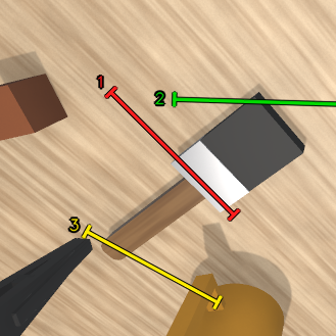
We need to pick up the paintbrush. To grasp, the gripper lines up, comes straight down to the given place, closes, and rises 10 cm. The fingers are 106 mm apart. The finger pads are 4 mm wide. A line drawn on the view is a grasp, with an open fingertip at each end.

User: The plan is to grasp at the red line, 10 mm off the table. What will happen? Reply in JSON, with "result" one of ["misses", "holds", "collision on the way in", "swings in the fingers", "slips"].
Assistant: {"result": "holds"}
